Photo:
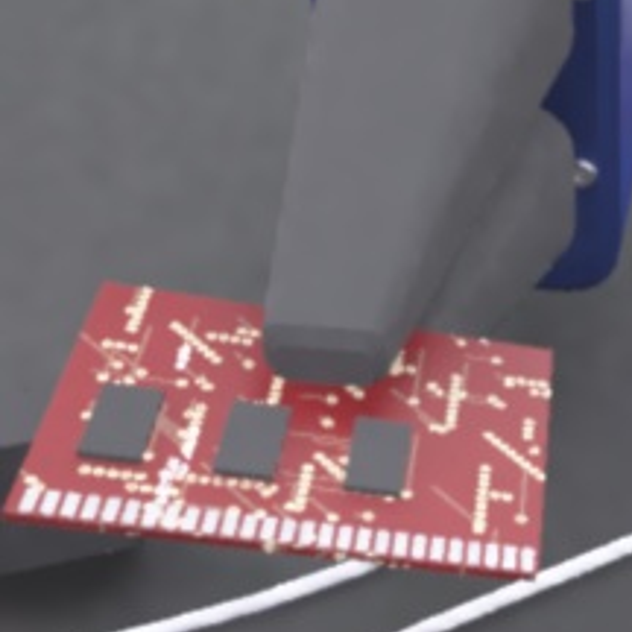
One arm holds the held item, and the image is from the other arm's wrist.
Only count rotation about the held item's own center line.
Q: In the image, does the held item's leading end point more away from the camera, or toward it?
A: Toward
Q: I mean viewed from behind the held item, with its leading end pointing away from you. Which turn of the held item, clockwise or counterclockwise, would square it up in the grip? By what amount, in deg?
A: 10 degrees clockwise
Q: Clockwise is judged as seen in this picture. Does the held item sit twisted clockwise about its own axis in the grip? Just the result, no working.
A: Yes
